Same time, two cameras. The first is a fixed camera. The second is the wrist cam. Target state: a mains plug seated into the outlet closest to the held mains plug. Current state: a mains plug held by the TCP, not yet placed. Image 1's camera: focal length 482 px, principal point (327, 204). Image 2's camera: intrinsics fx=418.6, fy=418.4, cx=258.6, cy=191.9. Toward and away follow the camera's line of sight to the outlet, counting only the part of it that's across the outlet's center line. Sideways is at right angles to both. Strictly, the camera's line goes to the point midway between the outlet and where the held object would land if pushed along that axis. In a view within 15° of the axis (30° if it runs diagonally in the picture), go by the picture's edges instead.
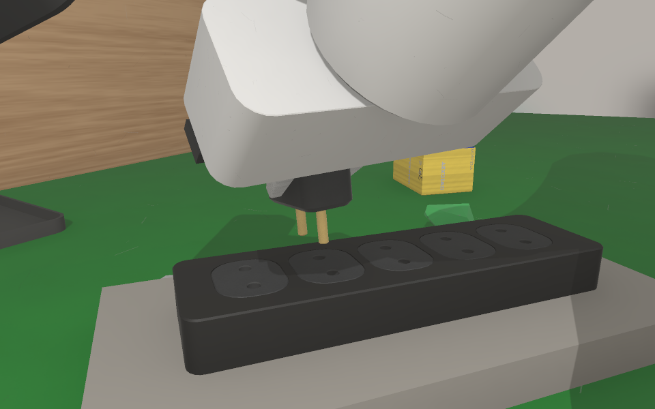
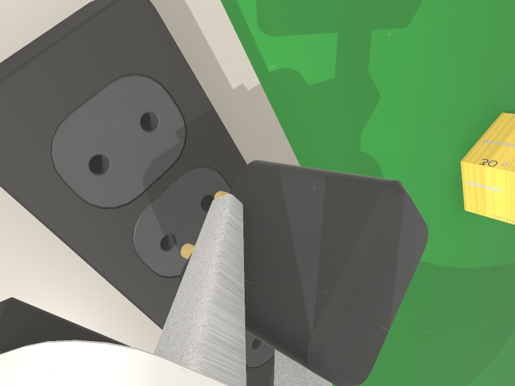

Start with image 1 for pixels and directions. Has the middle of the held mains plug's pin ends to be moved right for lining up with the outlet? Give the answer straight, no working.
yes
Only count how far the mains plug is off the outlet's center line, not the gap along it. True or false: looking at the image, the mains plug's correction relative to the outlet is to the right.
True
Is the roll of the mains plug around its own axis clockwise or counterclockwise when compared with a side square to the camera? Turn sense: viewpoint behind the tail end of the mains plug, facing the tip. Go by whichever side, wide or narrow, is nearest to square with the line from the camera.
counterclockwise
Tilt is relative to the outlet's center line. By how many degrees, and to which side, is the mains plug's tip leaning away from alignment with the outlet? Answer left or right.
5 degrees, right
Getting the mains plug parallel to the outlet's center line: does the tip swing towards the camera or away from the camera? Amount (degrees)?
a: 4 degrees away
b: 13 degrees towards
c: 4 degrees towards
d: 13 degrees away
a
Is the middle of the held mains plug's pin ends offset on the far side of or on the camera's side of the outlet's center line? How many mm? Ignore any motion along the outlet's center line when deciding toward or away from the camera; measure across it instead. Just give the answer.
camera's side, 2 mm
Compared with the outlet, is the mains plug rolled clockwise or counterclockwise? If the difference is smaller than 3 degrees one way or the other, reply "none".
counterclockwise
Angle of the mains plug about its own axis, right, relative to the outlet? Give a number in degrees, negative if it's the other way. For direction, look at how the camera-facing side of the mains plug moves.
+11
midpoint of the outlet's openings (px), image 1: (325, 264)
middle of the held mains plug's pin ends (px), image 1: (313, 238)
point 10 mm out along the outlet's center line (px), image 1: (325, 244)
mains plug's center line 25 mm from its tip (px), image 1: (307, 184)
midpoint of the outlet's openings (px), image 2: (189, 222)
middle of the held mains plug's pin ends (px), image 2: (202, 223)
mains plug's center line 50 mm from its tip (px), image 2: (334, 270)
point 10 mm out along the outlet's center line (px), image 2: (205, 232)
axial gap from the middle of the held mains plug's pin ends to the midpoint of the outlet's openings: 13 mm
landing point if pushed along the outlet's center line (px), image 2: (180, 210)
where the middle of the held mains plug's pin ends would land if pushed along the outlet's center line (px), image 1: (313, 266)
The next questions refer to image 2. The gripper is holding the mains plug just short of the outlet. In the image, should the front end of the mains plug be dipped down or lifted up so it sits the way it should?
up
